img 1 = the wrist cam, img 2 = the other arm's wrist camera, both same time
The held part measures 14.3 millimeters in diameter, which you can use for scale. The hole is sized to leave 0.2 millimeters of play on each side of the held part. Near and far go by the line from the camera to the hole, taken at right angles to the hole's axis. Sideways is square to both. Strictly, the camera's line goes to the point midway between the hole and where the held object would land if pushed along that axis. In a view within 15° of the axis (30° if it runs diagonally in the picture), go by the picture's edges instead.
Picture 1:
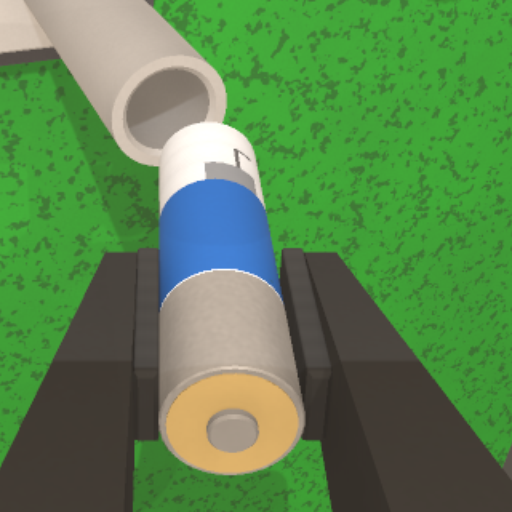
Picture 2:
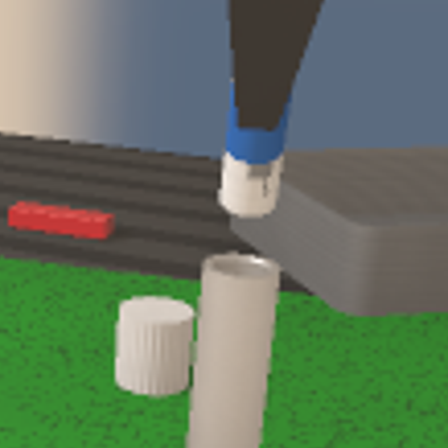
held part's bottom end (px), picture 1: [207, 163]
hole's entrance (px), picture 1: [170, 112]
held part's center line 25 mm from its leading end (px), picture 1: [217, 267]
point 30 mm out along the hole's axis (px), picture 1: [248, 207]
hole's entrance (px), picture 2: [241, 265]
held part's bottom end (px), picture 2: [247, 201]
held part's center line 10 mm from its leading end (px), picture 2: [251, 168]
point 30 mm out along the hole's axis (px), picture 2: [253, 153]
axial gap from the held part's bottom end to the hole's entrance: 17.6 mm
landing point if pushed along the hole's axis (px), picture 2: [241, 266]
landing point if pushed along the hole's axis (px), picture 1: [165, 111]
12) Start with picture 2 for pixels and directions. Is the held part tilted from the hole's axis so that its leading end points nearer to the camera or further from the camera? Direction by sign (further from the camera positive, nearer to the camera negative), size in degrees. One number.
20
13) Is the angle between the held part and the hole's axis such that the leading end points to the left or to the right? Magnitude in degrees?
1° left
